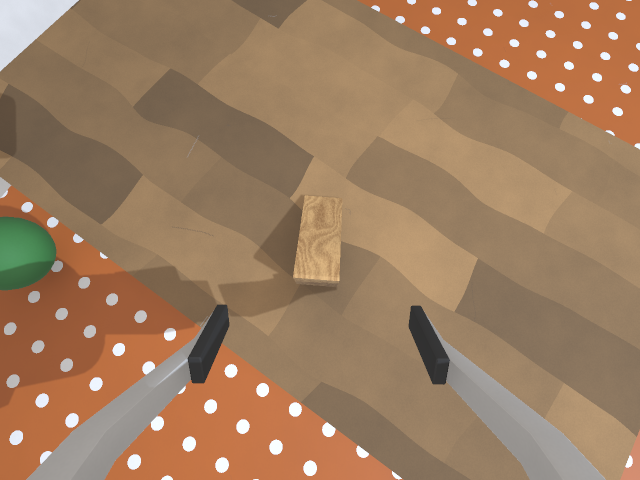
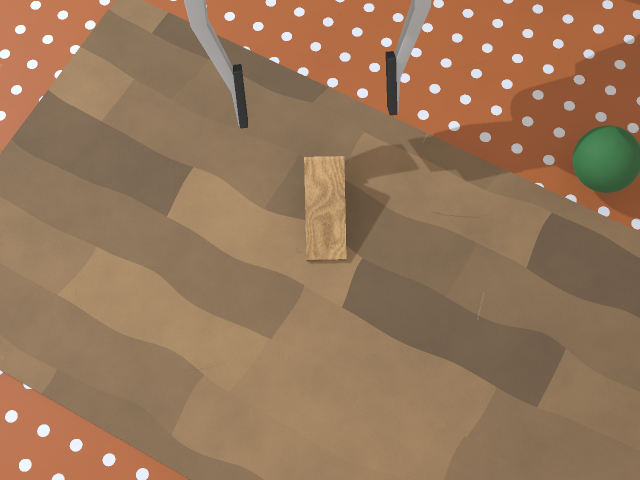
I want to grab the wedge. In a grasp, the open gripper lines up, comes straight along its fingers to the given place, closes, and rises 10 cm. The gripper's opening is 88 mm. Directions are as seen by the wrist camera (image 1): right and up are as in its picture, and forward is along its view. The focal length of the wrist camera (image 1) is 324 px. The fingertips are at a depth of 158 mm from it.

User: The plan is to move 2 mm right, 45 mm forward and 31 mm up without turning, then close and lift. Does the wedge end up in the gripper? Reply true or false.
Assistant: true

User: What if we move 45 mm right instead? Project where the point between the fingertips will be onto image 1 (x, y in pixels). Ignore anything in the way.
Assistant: (410, 315)

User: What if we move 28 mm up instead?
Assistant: (319, 258)

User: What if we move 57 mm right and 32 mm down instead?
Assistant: (435, 381)

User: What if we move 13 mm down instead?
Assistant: (319, 342)

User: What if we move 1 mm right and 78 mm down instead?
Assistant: (321, 475)

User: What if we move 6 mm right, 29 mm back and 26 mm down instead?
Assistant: (332, 398)

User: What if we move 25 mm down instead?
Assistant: (319, 367)

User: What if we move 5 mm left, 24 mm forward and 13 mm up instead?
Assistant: (310, 283)
